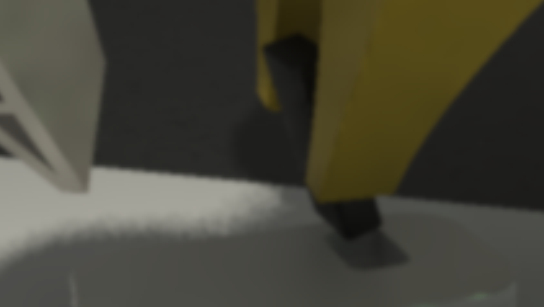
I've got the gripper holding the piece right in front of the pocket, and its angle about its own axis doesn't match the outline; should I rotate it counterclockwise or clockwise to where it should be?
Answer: Rotate it 6° clockwise.

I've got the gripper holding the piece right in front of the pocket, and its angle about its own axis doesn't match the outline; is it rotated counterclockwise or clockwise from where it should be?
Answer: It's rotated 6° counterclockwise from where it should be.

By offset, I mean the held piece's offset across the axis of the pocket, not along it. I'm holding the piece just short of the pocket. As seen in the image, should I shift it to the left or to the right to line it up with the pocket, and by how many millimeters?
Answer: To the right, 3.2 mm

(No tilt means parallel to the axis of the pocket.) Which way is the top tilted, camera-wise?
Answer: Toward the camera.

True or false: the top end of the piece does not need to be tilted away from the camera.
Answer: False

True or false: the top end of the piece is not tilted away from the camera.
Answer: True

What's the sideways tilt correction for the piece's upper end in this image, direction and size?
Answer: Right, 14°

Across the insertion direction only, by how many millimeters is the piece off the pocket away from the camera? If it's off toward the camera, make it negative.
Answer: +9.1 mm

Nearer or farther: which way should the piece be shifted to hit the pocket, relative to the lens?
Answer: Nearer
